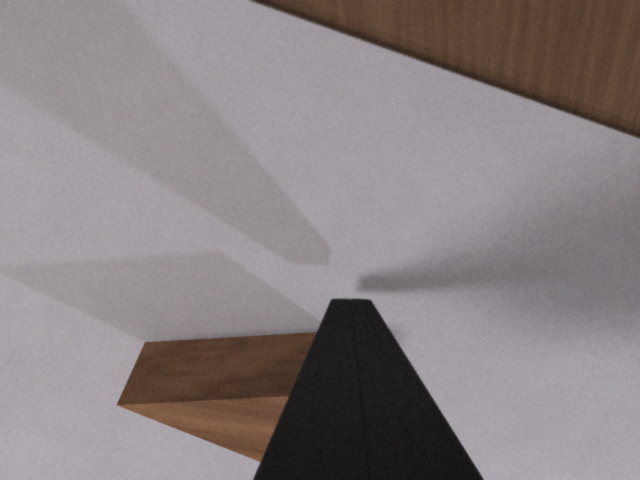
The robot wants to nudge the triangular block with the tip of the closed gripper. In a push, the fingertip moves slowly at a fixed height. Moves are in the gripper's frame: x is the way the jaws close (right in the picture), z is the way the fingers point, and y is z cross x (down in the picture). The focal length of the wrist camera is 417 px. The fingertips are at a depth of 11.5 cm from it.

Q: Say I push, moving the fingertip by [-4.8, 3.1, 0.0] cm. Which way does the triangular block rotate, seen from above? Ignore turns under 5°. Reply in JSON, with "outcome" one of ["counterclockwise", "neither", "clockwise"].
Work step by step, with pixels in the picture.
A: The push goes from [350, 304] to [192, 375].
In the picture, it goes mostly left.
The center of mass is at [255, 394]. Projected to the push's height, it's at [257, 384].
The push's line passes above the center of mass.
Pushing left, above the center of mass, turns it counterclockwise.
Answer: {"outcome": "counterclockwise"}
